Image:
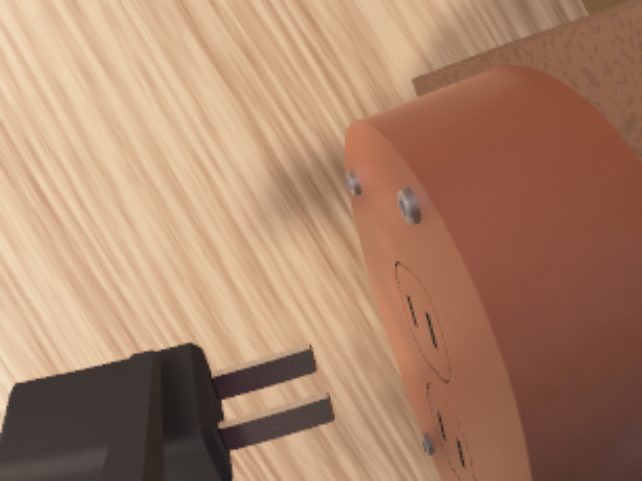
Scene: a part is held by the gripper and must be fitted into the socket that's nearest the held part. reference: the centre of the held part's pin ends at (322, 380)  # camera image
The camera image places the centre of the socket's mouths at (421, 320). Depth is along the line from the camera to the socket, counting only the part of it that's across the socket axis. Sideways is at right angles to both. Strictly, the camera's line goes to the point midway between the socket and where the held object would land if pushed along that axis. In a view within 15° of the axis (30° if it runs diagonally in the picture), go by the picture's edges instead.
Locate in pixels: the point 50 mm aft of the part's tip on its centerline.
(51, 447)
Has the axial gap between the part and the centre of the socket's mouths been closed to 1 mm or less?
no
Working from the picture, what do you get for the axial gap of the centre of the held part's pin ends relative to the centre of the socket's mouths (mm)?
21.2 mm
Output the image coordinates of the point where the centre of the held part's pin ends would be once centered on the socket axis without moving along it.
(315, 360)
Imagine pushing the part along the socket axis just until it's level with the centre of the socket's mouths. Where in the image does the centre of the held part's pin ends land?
(437, 337)
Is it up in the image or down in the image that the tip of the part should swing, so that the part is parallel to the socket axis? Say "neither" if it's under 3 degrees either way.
neither
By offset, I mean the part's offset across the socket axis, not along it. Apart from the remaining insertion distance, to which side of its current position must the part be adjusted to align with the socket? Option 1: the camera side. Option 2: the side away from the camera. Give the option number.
2
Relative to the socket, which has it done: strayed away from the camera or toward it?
toward
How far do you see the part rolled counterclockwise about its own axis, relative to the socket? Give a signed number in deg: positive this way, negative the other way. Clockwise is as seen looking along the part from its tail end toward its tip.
-22
